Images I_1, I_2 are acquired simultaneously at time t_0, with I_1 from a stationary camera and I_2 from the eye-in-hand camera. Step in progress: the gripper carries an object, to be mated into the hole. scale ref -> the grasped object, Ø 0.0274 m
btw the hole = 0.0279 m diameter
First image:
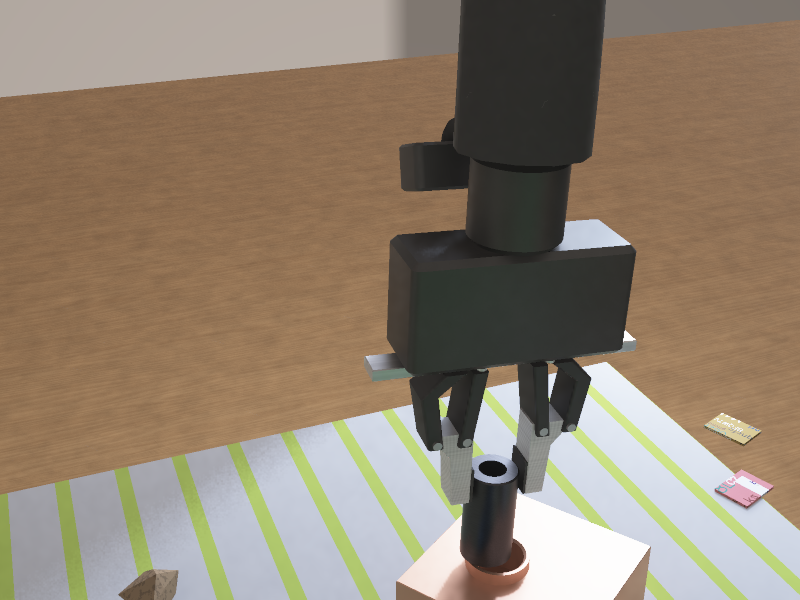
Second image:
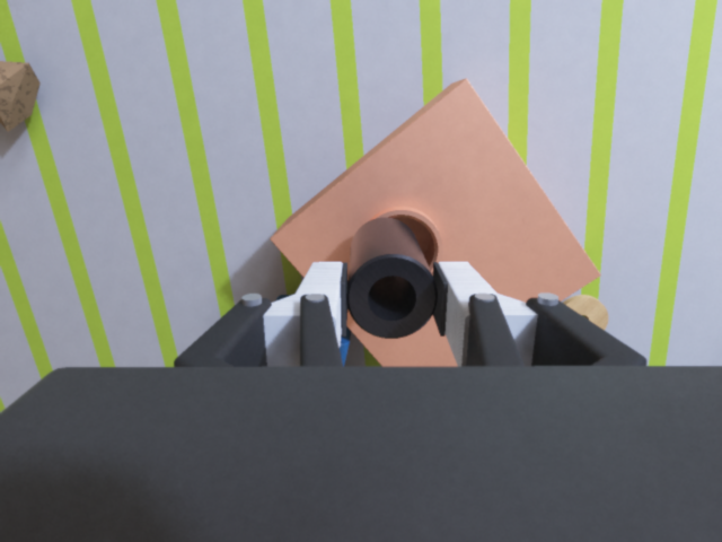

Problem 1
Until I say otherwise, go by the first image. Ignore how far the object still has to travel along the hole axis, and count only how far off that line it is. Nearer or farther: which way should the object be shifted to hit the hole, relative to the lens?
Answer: Farther

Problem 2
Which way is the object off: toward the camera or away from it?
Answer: Toward the camera, 1.8 mm.

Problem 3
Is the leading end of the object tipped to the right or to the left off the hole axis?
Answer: left

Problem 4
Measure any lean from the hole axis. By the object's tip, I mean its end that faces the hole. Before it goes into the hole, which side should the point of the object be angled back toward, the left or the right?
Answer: It should be angled back toward the right.

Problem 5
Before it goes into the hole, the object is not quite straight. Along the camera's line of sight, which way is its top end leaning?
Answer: Away from the camera

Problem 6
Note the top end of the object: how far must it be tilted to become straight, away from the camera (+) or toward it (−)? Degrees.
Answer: -2°

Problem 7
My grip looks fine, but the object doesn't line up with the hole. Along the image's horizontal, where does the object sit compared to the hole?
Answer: To the left of it.

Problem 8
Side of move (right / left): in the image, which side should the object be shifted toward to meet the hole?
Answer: Right
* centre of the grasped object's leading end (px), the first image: (485, 550)
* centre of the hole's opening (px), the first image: (497, 553)
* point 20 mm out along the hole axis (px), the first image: (499, 523)
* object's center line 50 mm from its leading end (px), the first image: (492, 471)
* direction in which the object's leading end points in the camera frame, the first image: [-0.03, 0.90, 0.43]
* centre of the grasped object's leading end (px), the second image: (384, 250)
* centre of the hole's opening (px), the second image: (400, 251)
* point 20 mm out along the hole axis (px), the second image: (402, 266)
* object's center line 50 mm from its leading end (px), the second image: (391, 296)
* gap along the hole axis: 2.9 mm
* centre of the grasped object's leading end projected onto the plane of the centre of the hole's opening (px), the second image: (384, 248)
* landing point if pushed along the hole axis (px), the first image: (485, 554)

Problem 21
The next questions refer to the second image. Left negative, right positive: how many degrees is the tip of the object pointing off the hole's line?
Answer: -3°
